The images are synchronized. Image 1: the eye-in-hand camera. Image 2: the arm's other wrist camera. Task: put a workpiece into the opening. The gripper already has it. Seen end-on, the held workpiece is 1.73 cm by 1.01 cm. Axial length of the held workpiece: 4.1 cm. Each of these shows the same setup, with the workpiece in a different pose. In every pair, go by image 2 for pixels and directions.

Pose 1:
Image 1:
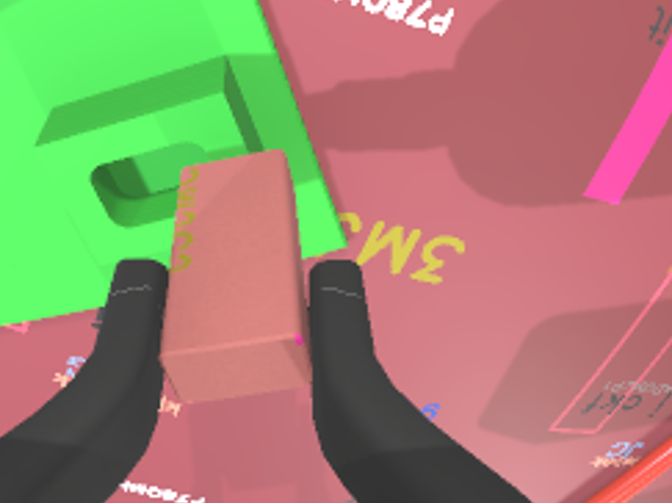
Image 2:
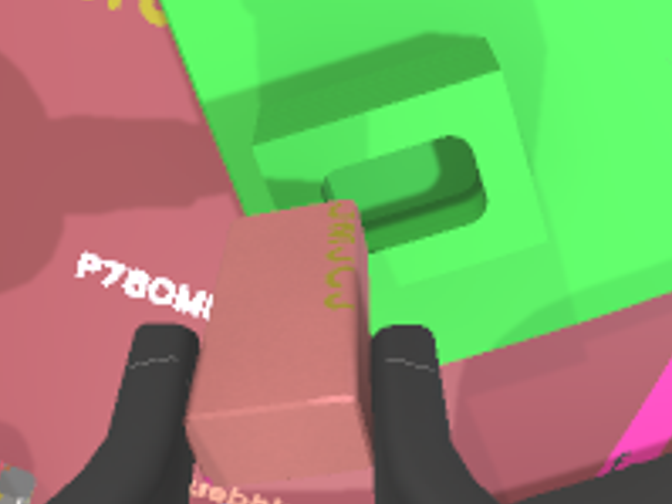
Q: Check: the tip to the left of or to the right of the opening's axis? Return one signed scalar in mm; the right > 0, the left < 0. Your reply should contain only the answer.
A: -14.5
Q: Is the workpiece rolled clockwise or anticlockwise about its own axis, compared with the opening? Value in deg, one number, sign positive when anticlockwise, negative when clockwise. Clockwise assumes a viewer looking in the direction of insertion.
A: -6
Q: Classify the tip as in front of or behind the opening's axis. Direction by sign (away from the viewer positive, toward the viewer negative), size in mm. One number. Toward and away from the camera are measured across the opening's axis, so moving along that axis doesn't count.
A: 3.6
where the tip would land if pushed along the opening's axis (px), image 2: (300, 223)

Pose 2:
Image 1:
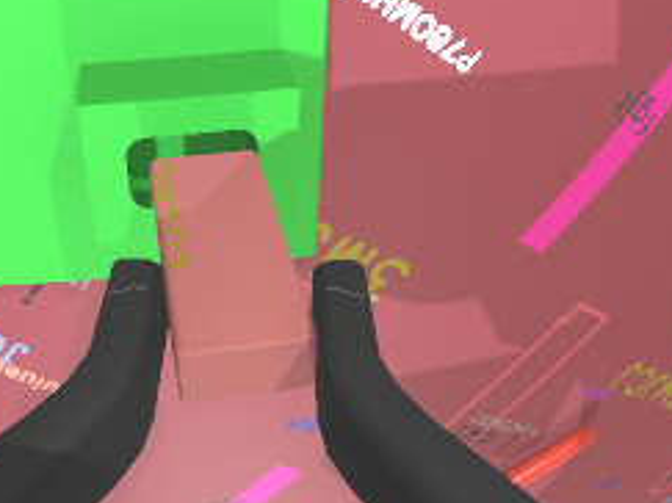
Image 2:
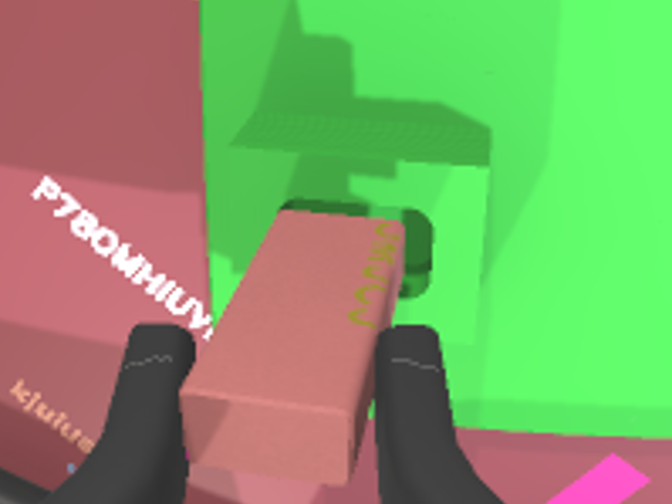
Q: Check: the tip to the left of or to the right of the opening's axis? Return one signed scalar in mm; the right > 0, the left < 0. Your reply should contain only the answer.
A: -1.8
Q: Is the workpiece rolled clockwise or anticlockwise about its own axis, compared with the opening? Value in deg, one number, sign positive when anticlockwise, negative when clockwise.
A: 0
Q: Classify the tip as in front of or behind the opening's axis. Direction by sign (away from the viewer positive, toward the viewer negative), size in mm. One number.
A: -0.5
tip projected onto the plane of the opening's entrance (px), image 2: (341, 242)

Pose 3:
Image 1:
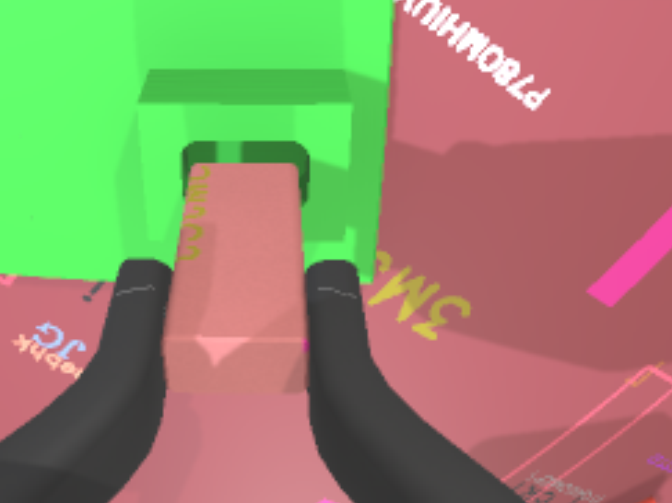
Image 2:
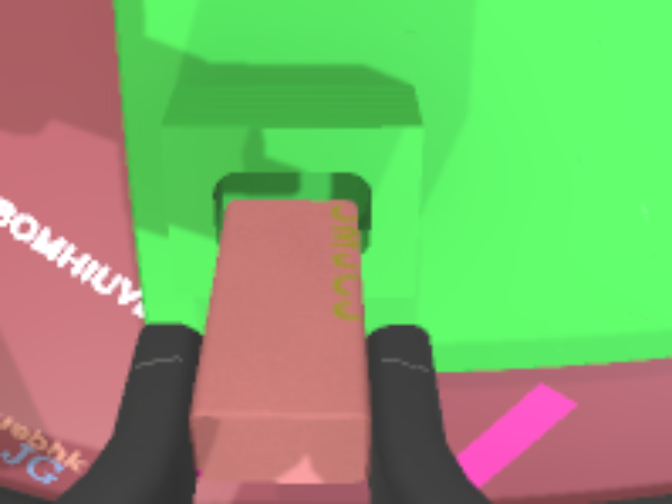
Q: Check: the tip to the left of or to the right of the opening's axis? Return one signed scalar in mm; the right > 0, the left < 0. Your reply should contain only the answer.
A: 0.0
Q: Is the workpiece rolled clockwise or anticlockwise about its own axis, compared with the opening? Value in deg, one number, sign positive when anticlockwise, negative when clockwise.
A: 0
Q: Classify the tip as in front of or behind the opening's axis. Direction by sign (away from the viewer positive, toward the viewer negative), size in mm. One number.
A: 0.0
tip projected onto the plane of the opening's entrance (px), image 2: (292, 217)
